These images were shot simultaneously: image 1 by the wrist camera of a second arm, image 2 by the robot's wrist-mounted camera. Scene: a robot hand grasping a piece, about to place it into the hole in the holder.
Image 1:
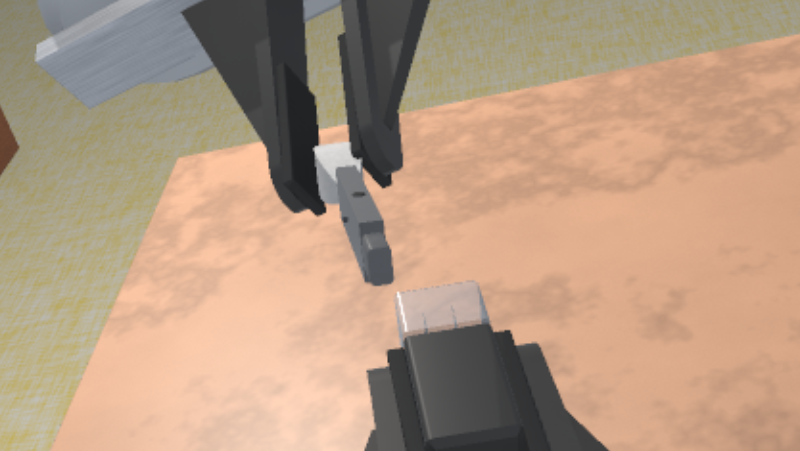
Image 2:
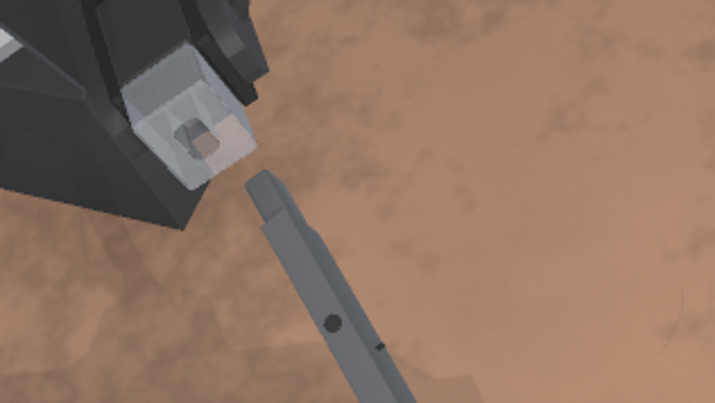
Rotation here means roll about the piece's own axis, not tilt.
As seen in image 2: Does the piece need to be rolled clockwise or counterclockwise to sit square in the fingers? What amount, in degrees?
clockwise, 22 degrees
